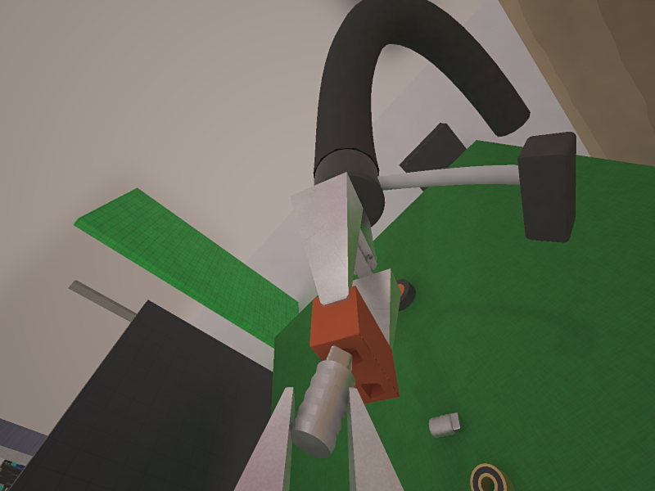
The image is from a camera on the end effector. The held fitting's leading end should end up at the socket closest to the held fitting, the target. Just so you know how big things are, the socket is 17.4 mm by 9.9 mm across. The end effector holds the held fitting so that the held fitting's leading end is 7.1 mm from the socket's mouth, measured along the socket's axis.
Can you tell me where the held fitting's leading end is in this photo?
(342, 358)
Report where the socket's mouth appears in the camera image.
(350, 357)
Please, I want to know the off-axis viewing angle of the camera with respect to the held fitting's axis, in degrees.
60°
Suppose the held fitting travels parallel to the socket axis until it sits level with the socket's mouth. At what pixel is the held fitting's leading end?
(341, 345)
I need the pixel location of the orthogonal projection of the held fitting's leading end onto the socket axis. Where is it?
(350, 370)
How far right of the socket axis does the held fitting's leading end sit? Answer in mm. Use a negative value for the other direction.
-4
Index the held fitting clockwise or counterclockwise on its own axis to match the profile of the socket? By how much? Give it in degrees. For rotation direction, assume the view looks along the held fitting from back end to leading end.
counterclockwise, 23°
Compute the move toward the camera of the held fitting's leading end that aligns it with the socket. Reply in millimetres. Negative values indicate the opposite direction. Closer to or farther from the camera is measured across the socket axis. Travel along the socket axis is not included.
-10
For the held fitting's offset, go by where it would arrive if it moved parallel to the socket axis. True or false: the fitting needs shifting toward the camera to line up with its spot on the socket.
False
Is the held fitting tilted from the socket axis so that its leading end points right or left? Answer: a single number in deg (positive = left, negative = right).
-20
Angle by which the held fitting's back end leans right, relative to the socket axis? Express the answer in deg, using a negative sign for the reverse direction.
-20
